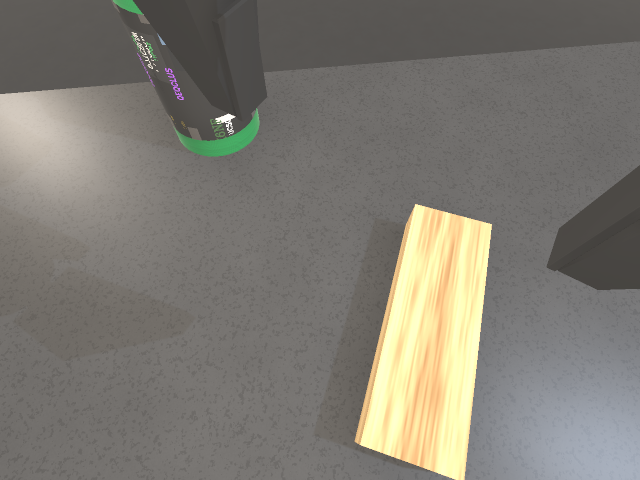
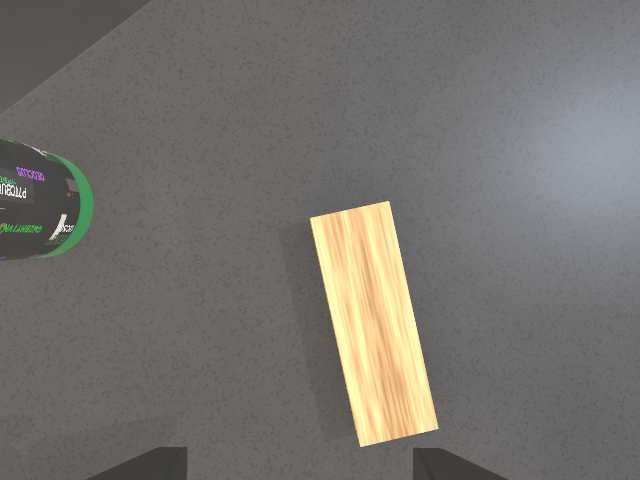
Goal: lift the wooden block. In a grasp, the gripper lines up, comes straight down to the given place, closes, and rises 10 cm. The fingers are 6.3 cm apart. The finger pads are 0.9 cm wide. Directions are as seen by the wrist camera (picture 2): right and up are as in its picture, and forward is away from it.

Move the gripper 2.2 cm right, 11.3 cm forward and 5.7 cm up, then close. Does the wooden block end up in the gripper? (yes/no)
yes

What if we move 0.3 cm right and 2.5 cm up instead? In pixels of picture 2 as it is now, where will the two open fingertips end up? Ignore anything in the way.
(196, 372) and (421, 374)

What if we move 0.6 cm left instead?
(164, 462) and (389, 462)

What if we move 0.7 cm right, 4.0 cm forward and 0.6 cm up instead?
(239, 393) and (411, 394)

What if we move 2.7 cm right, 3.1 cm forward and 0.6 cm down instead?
(291, 436) and (473, 437)
